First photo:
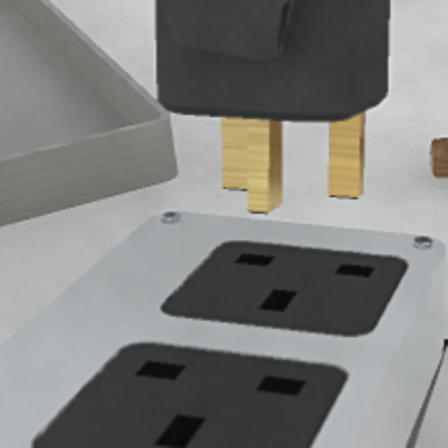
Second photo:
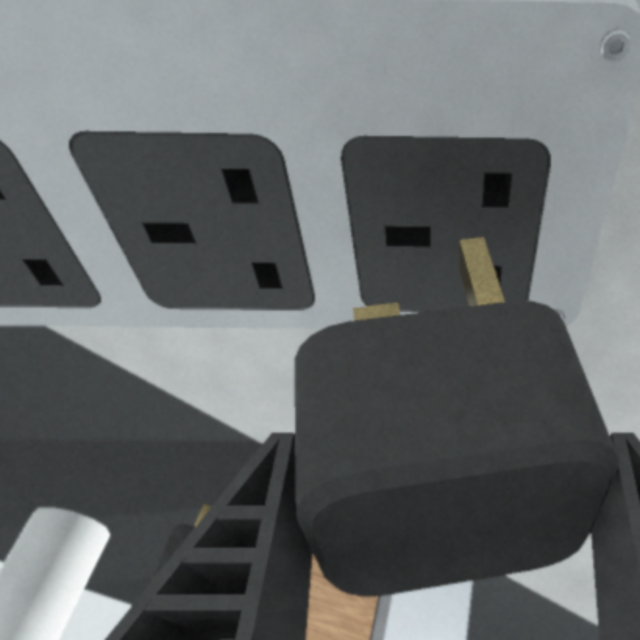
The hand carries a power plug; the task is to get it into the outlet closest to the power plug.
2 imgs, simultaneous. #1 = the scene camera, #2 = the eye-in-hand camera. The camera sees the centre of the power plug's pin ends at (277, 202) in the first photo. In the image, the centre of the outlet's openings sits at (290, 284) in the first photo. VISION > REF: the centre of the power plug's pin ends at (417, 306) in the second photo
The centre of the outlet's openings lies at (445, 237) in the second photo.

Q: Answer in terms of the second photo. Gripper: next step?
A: Tilt the power plug's rear end 10 deg to the left, pivoting on its tip. Move the power plug 4.9 mm to the right. Then guide it straight in.
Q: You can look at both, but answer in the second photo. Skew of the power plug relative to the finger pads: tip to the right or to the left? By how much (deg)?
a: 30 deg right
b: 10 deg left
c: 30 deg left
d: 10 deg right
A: b
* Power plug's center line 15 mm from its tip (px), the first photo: (278, 124)
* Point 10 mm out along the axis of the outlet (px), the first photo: (288, 239)
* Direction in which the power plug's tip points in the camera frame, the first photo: [-0.04, 0.97, 0.25]
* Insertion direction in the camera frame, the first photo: [-0.02, 0.91, 0.41]
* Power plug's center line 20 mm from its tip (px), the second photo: (434, 392)
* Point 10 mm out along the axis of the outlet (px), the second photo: (445, 270)
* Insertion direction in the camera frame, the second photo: [0.00, -0.80, 0.60]
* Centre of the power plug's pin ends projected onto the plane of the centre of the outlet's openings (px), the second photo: (421, 236)
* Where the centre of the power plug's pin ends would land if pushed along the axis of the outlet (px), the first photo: (281, 294)
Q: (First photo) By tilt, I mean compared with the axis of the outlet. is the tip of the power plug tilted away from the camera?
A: no
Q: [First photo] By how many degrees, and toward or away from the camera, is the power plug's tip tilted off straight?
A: 10 degrees, toward the camera.
